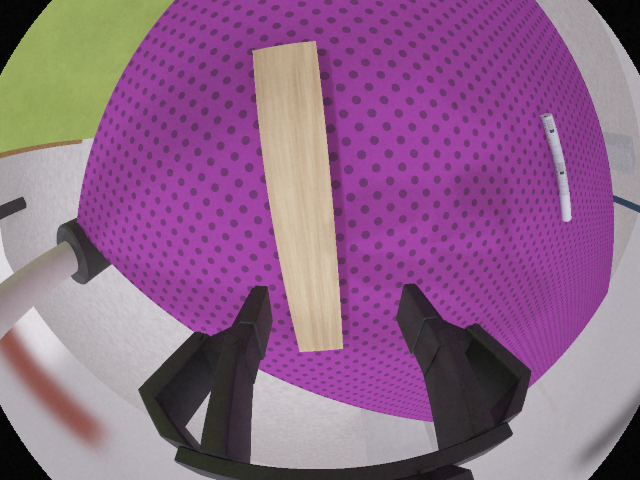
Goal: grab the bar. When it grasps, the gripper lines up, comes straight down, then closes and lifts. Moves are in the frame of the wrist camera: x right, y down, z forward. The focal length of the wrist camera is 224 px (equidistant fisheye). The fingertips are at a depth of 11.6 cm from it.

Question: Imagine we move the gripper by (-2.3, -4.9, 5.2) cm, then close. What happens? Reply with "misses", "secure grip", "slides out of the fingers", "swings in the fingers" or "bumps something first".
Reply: secure grip
